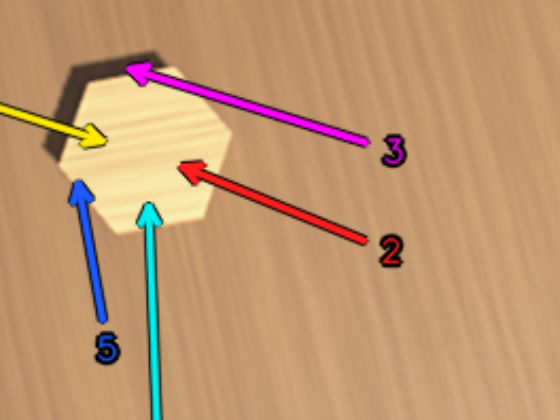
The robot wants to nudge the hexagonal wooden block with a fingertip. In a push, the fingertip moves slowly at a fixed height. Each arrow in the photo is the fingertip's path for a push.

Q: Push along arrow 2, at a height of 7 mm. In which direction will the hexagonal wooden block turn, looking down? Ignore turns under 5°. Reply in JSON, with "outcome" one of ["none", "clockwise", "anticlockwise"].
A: {"outcome": "none"}
